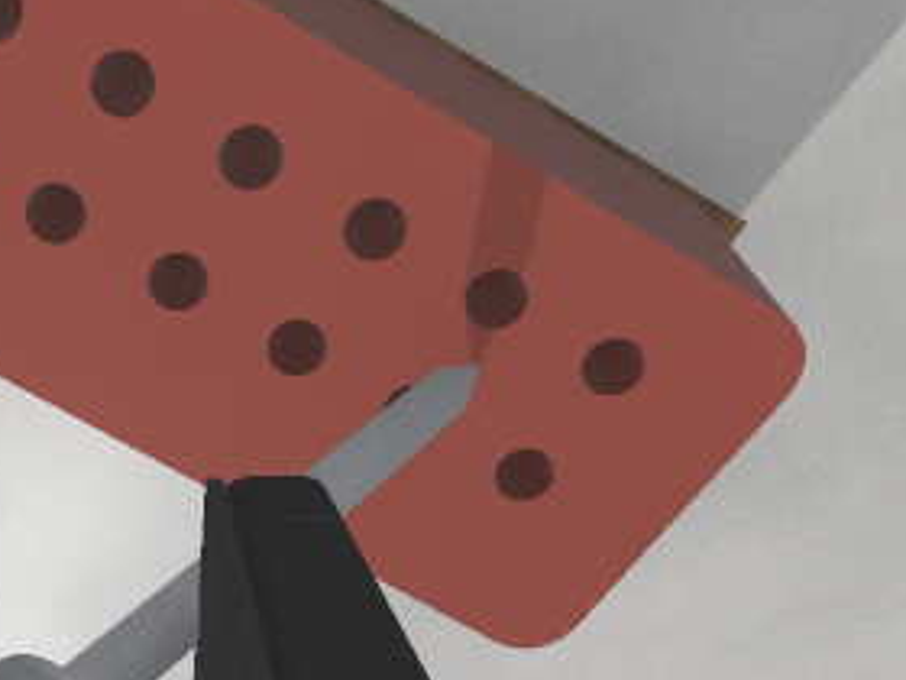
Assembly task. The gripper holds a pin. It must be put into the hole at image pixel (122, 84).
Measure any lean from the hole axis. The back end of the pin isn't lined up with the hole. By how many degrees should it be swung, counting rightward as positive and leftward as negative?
+27°
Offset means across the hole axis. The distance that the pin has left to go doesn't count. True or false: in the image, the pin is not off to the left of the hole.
True
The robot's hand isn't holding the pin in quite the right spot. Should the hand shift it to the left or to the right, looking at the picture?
It should shift it to the left.
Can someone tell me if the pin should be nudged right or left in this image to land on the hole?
It should be nudged left.
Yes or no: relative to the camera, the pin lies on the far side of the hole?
Yes
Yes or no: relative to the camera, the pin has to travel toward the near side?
Yes
